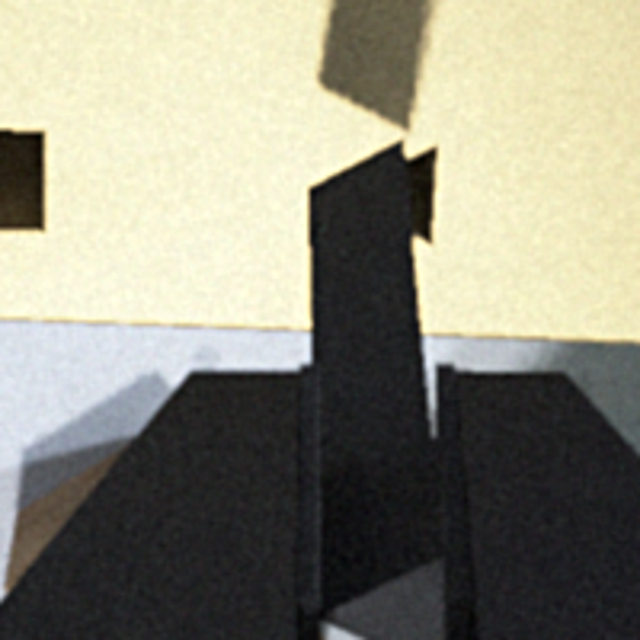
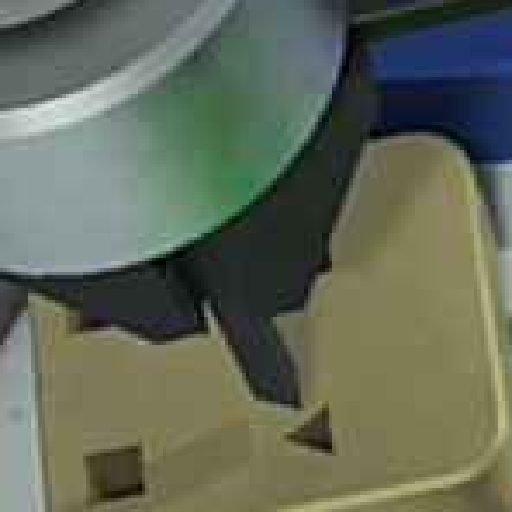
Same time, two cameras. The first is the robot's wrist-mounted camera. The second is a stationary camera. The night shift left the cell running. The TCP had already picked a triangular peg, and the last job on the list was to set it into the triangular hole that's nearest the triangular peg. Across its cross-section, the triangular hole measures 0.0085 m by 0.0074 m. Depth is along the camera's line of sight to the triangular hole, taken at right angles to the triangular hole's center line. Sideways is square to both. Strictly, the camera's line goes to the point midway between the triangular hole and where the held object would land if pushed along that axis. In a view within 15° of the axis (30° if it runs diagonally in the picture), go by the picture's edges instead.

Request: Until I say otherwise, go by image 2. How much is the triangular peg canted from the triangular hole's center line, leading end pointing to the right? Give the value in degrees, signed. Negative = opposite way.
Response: -1
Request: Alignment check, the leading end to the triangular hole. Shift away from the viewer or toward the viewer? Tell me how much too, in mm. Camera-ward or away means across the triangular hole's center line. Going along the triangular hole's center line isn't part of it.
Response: Toward, 4.8 mm
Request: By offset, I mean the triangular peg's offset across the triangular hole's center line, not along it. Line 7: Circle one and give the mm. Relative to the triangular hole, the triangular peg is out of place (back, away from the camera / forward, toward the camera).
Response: Back, away from the camera, 4.8 mm
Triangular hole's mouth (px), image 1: [401, 194]
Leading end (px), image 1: [371, 186]
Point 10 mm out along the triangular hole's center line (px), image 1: [406, 269]
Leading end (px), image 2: [284, 391]
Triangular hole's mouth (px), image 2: [314, 432]
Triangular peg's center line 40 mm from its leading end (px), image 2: [217, 254]
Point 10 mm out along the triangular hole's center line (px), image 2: [298, 401]
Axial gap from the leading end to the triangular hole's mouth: 6.3 mm
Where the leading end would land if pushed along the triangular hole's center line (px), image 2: [295, 411]
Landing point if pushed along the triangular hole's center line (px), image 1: [369, 142]
